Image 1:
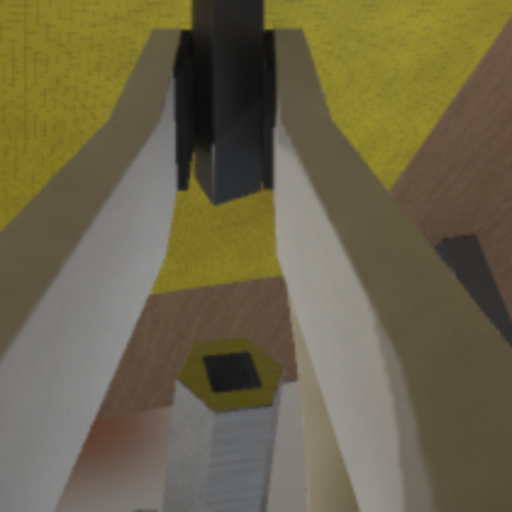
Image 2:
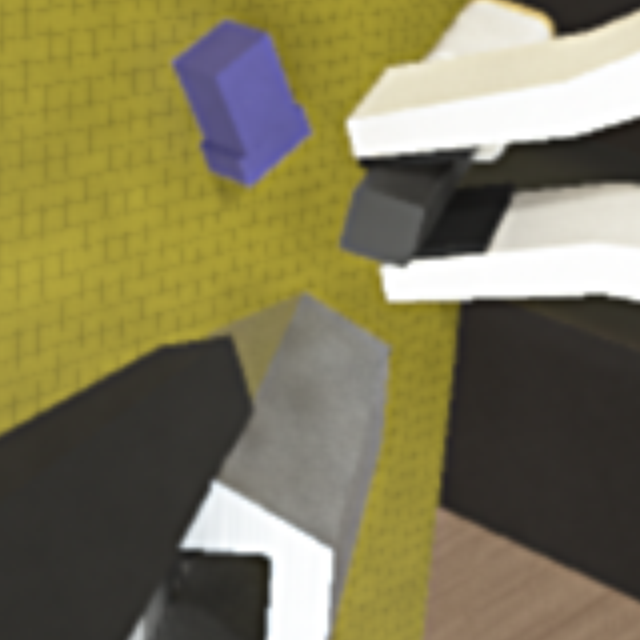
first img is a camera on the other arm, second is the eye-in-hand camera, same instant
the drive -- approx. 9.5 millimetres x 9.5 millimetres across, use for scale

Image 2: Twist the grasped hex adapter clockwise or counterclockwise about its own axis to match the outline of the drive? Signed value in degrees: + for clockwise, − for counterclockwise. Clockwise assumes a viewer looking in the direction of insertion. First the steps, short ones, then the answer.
Across its leading end, its midline runs from [208, 378] to [386, 392]
Matched to the drive, that would run from [211, 362] to [383, 408]
So it's rolled about 11° counterclockwise
Final answer: +11

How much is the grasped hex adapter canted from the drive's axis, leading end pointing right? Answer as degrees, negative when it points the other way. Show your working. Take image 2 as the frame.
Leading end at [297, 385]
30 mm back along its center line: [248, 505]
If it were straight, that would be at [196, 543]
The difference has a component of 54.4 px right
At about 10.71 px/mm, that's 54.4 / 10.71 = 5.1 mm
Its rear end leans asin(5.1 / 30) = 10° that way, so its leading end points left
Final answer: -10

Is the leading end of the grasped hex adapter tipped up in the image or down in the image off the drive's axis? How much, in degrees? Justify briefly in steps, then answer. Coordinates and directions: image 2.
Leading end at [297, 385]
30 mm back along its center line: [248, 505]
If it were straight, that would be at [196, 543]
The difference has a component of 35.6 px up in the image
At about 9.41 px/mm, that's 35.6 / 9.41 = 3.8 mm
Its rear end leans asin(3.8 / 30) = 7° that way, so its leading end points down in the image
Final answer: Down, 7 degrees
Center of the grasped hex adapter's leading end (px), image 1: [231, 371]
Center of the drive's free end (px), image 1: [227, 183]
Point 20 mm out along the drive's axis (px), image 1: [227, 275]
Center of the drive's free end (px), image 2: [381, 228]
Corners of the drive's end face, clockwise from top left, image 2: [355, 185], [425, 208], [407, 271], [337, 248]
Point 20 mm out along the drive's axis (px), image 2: [336, 295]
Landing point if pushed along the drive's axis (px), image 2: [395, 233]
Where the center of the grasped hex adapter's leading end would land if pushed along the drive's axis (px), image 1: [232, 189]
